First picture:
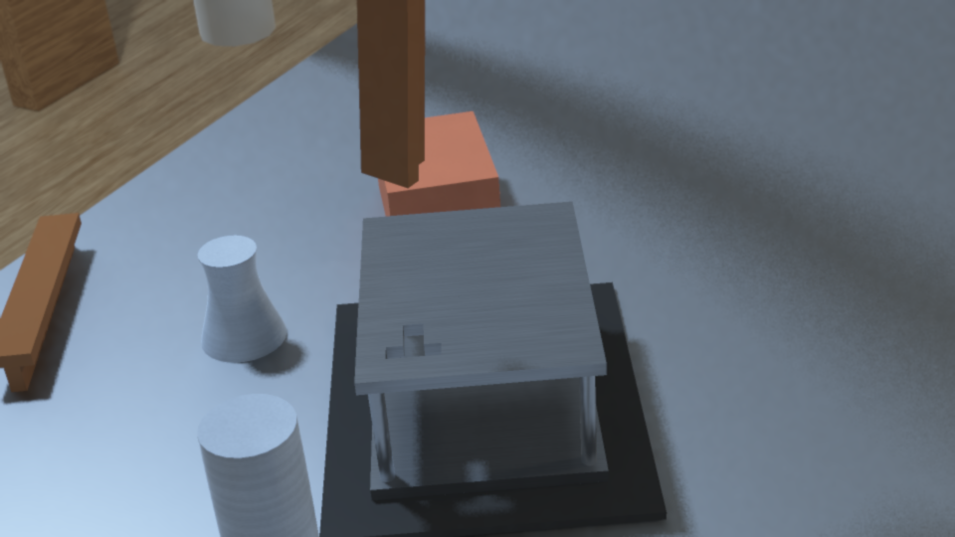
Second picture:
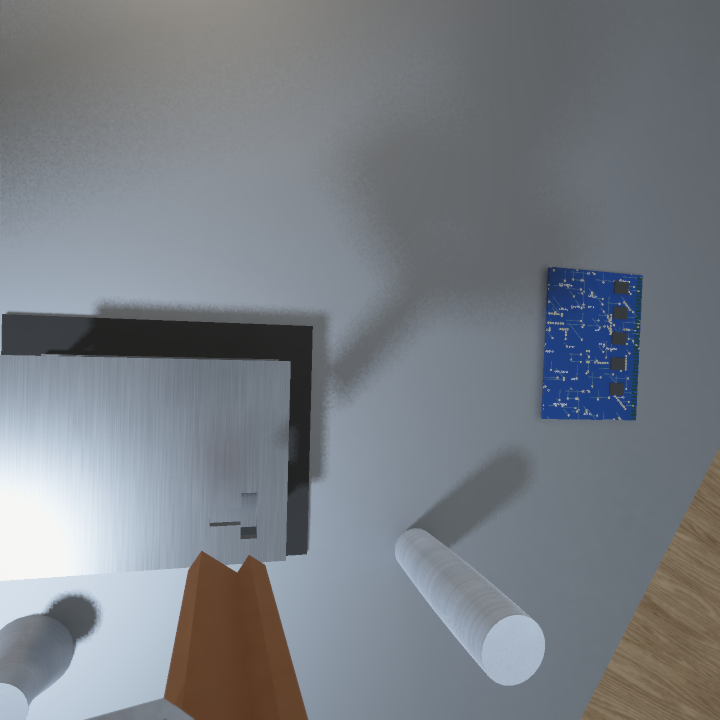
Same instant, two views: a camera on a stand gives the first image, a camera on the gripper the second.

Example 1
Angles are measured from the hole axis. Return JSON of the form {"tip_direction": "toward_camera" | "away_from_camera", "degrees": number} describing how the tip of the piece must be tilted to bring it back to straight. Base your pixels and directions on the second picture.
{"tip_direction": "toward_camera", "degrees": 5}

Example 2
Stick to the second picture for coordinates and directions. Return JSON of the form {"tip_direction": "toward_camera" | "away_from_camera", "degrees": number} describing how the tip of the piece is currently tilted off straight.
{"tip_direction": "away_from_camera", "degrees": 5}

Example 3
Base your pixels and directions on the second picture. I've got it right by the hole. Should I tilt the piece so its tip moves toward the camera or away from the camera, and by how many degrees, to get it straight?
Tip toward the camera, 5°

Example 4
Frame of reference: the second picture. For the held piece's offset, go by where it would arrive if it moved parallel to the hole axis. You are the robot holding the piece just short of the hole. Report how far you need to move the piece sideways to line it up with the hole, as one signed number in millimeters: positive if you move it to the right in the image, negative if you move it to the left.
+4.6 mm

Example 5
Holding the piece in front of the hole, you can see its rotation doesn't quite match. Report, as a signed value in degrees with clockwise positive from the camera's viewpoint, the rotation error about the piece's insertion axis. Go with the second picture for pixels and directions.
+34 degrees

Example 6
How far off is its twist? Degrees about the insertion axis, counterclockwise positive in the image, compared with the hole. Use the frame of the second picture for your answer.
-34

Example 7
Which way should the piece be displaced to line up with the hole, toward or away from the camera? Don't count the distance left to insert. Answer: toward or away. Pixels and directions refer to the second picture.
away
